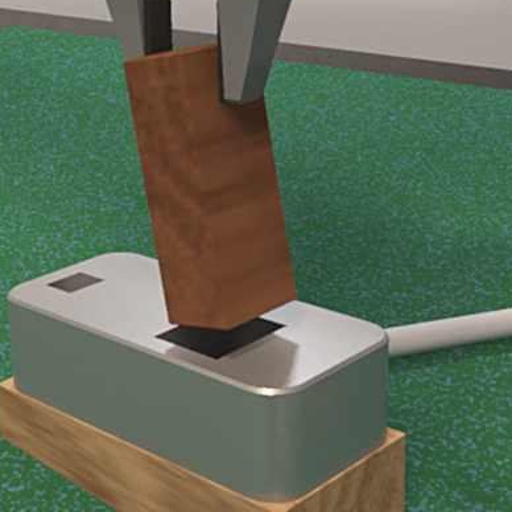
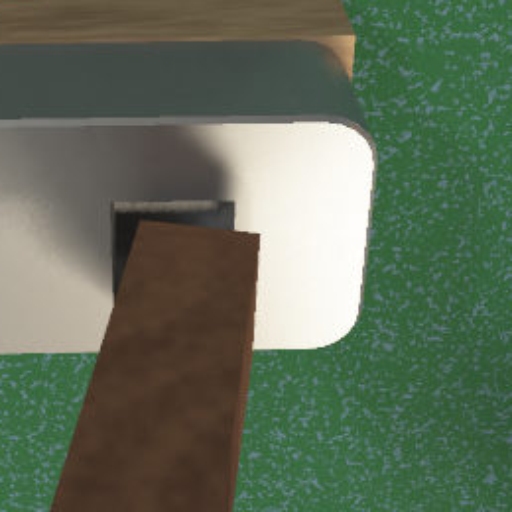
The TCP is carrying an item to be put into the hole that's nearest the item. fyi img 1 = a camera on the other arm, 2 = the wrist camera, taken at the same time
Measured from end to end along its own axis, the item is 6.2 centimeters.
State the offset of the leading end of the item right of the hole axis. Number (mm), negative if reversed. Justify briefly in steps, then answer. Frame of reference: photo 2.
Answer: Tip at [198, 287], hole at [172, 266]
Gap along the axis ≈ 5.7 mm
Pushed straight in, it lands at [196, 264]
Its miss has a component of 23.6 px right
Scale that way ≈ 6.16 px/mm
Offset = 23.6 / 6.16 = 3.8 mm
So: 3.8

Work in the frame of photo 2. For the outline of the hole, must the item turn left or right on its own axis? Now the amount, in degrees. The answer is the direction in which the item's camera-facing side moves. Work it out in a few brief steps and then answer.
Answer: Across its tip, its midline runs from [143, 280] to [253, 294]
Matched to the hole, that would run from [143, 281] to [254, 293]
So it's rolled about 1° right
So: left, 1°

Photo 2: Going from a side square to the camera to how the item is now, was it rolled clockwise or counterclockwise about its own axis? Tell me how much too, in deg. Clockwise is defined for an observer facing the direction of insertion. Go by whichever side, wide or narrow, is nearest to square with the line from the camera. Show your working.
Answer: Across its tip, its midline runs from [143, 280] to [253, 294]
Square to the camera, that would run from [143, 274] to [253, 300]
So it's rolled about 8° counterclockwise
So: counterclockwise, 8°

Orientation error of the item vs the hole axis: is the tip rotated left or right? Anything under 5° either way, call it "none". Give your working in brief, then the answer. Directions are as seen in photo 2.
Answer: Tip at [198, 287]
30 mm back along its center line: [167, 432]
If it were straight, that would be at [211, 435]
The difference has a component of 43.3 px left
At about 7.53 px/mm, that's 43.3 / 7.53 = 5.8 mm
Its rear end leans asin(5.8 / 30) = 11° that way, so its tip points right
So: right
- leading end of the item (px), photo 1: [233, 312]
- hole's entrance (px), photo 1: [220, 331]
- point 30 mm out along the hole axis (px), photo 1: [218, 209]
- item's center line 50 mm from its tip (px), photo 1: [197, 100]
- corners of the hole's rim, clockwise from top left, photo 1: [153, 336], [223, 305], [287, 325], [216, 359]
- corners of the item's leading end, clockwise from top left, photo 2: [143, 220], [257, 233], [250, 351], [142, 337]
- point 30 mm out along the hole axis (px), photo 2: [180, 404]
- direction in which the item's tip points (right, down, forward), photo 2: [0.18, -0.44, 0.88]
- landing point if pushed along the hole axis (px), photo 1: [233, 335]

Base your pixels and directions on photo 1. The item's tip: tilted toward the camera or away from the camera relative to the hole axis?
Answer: toward

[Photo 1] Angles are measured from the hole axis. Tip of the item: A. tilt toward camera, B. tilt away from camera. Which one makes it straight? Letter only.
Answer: B
